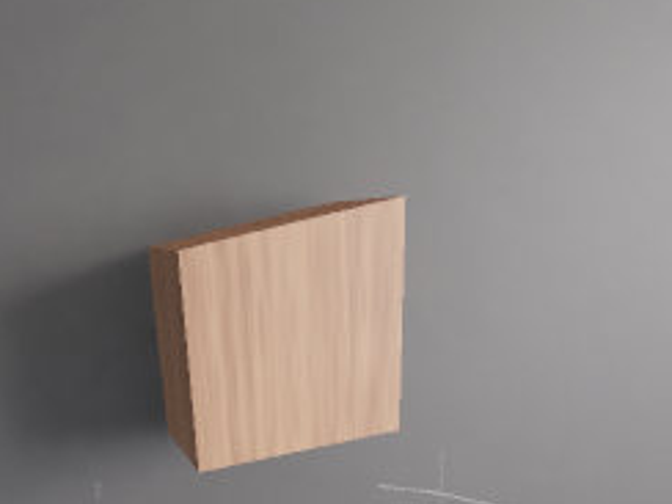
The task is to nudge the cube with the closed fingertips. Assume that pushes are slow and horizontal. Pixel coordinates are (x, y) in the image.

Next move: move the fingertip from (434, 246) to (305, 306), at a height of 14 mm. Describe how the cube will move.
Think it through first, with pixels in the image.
In the image, it goes mostly left.
The center of mass is at (267, 333). Projected to the push's height, it's at (256, 329).
The push's line passes through the center of mass.
Pushing left, through the center of mass, slides it with almost no turn.
Answer: It slides along with almost no turn.
